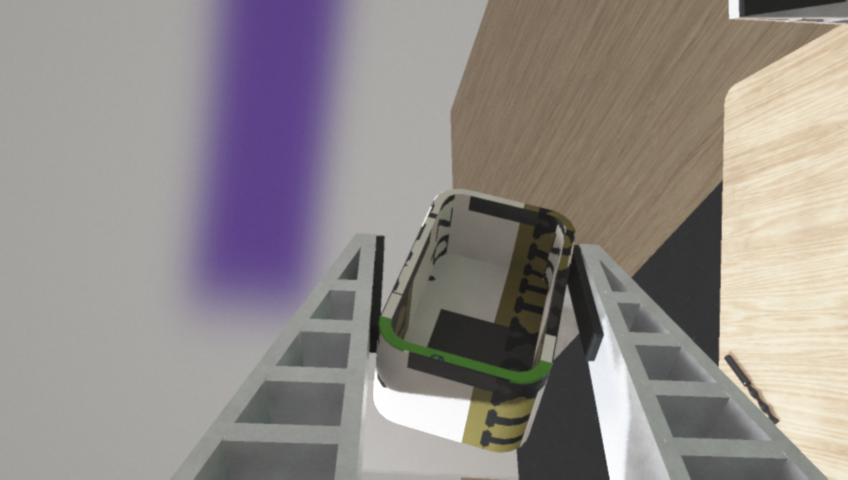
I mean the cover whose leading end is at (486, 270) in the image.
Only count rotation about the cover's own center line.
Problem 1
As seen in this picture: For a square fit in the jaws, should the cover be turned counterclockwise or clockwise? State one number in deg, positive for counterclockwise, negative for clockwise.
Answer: 16

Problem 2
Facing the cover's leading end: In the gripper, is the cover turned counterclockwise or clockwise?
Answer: clockwise

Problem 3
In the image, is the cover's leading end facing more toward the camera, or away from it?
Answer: toward
